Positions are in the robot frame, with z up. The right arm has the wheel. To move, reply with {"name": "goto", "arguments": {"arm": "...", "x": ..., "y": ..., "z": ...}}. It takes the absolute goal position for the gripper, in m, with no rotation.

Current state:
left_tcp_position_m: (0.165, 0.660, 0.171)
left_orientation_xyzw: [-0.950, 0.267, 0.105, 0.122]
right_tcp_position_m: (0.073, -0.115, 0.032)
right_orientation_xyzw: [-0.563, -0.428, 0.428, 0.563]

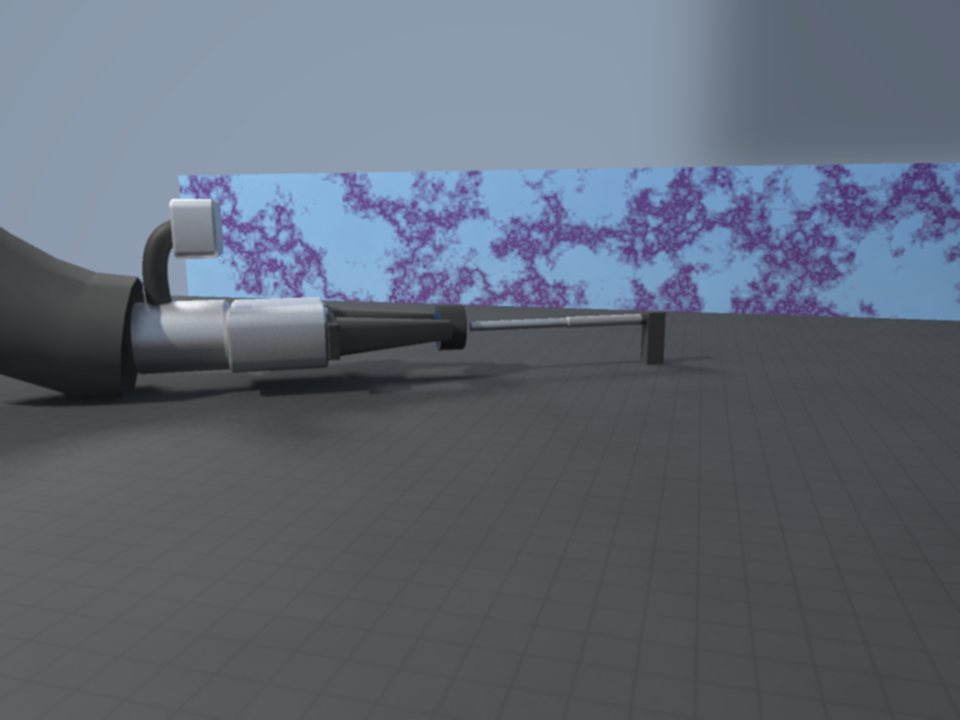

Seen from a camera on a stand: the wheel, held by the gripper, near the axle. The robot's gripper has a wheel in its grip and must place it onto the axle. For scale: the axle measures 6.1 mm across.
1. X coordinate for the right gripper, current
0.073
